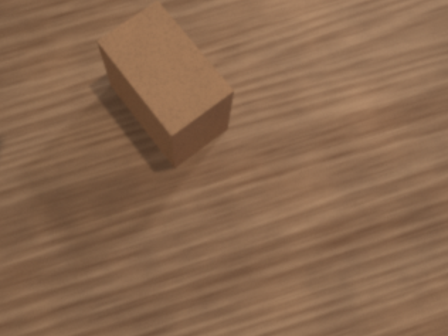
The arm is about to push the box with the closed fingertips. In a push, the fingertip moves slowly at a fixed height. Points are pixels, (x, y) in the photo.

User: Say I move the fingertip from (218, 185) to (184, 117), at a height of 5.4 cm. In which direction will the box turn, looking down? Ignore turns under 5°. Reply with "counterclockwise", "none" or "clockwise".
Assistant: none
